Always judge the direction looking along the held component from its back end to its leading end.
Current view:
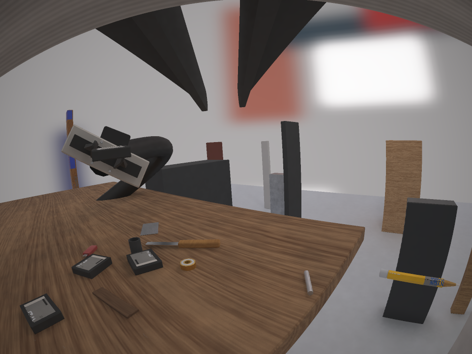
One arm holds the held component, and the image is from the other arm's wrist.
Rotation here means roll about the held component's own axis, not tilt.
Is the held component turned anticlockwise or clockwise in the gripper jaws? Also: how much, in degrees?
31 degrees clockwise
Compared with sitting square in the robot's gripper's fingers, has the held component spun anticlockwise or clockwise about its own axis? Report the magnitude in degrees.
31 degrees clockwise
